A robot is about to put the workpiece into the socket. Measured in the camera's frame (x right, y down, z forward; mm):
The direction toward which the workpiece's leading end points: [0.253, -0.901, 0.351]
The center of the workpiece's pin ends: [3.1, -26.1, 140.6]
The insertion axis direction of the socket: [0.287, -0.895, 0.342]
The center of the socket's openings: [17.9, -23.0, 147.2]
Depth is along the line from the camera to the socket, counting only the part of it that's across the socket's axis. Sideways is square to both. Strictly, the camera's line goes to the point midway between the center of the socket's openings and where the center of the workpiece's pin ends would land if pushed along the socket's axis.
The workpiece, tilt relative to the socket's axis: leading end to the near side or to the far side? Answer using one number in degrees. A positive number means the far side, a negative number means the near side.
1
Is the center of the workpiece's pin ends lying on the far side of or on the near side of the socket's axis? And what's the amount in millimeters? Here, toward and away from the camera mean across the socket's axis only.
6.0 mm to the near side
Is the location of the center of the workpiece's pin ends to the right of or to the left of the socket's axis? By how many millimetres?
14.9 mm left
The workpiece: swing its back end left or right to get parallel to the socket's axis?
left
